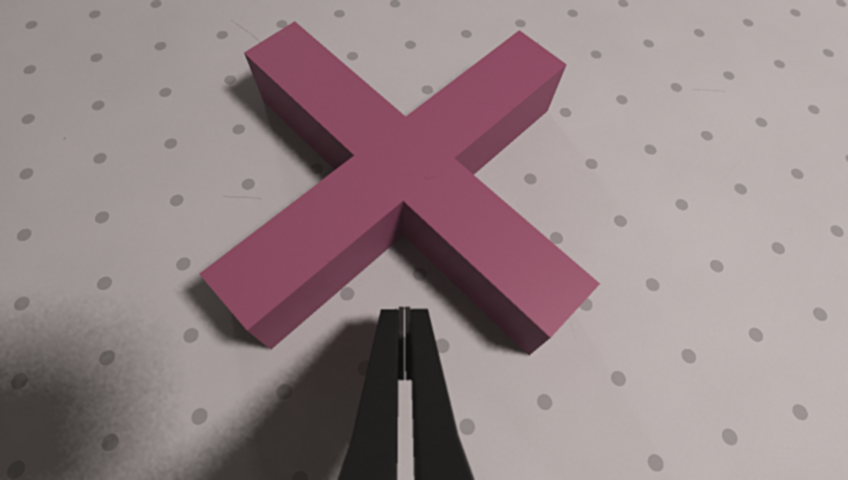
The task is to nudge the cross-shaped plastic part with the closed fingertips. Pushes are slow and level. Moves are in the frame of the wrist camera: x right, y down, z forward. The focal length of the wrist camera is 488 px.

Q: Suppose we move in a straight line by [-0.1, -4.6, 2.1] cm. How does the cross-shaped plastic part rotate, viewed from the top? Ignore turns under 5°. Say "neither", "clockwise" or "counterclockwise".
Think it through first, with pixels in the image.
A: The push goes from [404, 328] to [404, 174].
In the image, it goes mostly up.
The center of mass is at [404, 177]. Projected to the push's height, it's at [404, 172].
The push's line passes through the center of mass.
Pushing up, through the center of mass, slides it with almost no turn.
Answer: neither

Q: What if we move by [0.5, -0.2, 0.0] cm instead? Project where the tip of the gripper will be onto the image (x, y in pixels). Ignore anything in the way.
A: [421, 322]

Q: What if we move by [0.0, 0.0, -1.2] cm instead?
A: [402, 337]

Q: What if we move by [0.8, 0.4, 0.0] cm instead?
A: [434, 342]

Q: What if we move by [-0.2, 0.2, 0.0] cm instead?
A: [396, 336]

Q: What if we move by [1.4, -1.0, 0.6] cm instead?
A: [454, 292]

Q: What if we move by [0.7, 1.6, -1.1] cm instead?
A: [429, 399]
